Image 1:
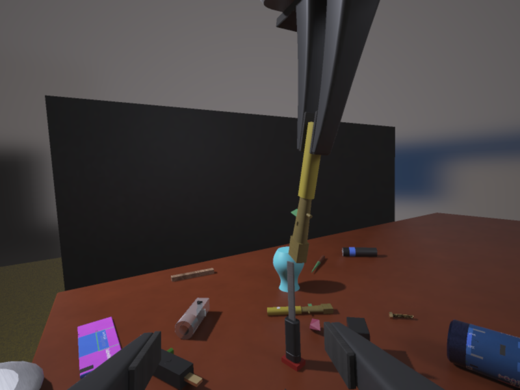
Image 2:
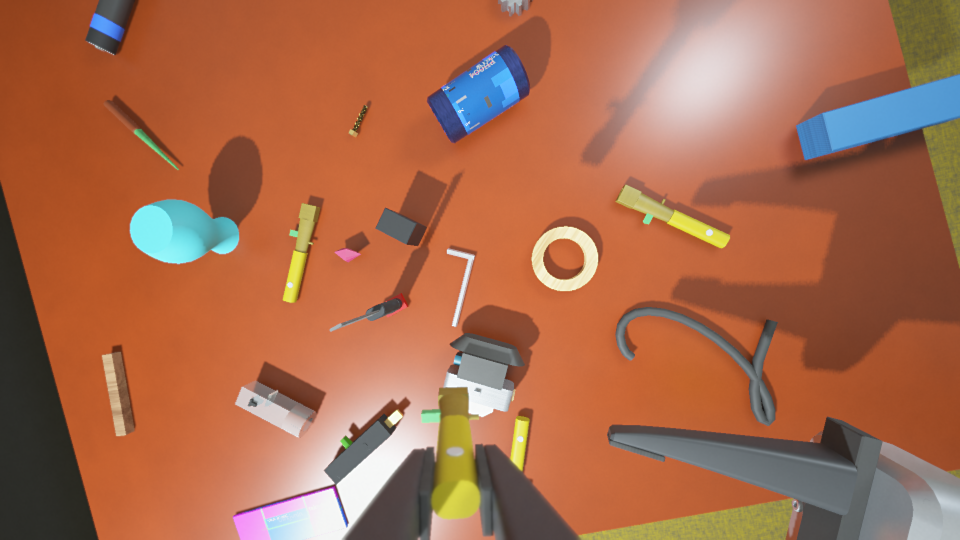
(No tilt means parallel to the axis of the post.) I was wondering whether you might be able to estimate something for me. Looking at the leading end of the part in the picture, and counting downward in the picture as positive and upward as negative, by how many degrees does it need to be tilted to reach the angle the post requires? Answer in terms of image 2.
-6°
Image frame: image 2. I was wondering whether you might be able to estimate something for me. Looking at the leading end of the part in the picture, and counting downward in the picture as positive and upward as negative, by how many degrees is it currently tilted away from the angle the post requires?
+6°
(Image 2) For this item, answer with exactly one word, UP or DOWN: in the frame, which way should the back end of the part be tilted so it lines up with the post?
DOWN
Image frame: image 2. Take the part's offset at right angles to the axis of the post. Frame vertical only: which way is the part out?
Toward the bottom
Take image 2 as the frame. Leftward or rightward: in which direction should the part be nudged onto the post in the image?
Leftward
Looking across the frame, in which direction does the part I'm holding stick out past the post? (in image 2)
To the right.
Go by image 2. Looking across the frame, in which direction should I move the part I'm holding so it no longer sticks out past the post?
To the left.
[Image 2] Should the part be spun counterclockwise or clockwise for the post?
Counterclockwise
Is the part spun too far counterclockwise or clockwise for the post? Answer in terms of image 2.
Clockwise
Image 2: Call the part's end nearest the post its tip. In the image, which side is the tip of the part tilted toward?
Left
